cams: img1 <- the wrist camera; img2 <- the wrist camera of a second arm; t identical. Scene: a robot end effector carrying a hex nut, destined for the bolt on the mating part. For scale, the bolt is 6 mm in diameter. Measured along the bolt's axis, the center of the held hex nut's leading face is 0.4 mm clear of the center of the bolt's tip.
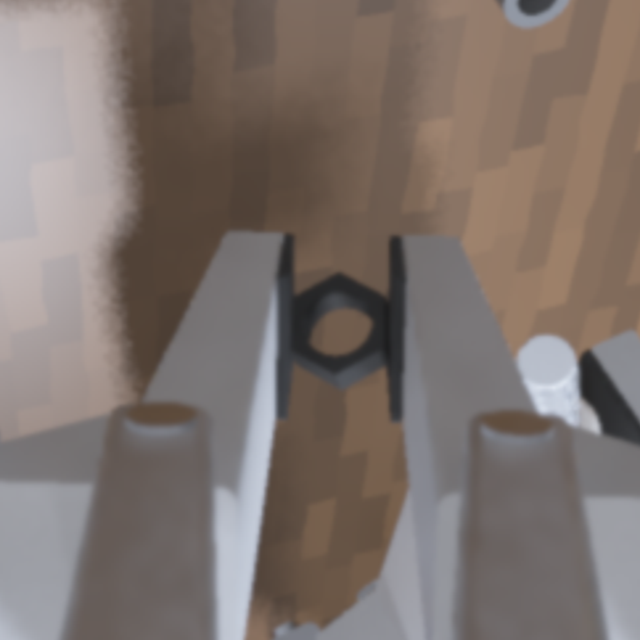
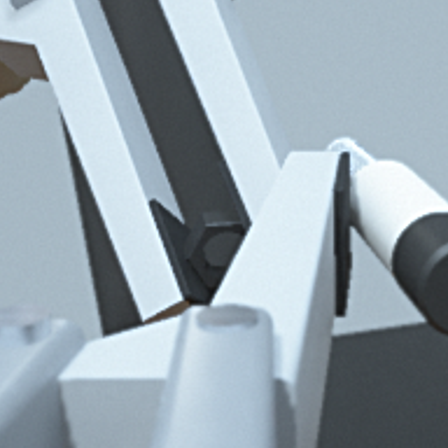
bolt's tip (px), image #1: (546, 361)
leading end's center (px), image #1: (344, 340)
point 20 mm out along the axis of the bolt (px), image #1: (536, 276)
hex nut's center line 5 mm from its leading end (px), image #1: (337, 322)
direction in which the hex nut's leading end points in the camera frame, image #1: [0.16, 0.44, 0.88]
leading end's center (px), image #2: (227, 256)
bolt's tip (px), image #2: (343, 158)
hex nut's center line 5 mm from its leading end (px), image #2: (222, 243)
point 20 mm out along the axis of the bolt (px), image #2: (314, 127)
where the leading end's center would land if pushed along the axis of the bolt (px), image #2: (227, 257)
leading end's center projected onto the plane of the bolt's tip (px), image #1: (344, 341)
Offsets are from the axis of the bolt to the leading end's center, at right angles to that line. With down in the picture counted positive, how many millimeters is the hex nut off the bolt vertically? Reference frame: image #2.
12.8 mm
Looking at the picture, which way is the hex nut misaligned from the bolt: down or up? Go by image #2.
Down
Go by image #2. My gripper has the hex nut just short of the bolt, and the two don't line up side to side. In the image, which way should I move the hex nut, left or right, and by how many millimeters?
Right, 16.3 mm
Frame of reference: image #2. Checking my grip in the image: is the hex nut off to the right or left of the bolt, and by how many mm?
Left, 16.3 mm
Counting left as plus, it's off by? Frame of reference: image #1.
19.2 mm
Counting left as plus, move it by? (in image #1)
-19.2 mm
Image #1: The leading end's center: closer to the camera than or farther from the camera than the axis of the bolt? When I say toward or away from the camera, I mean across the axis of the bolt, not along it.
farther
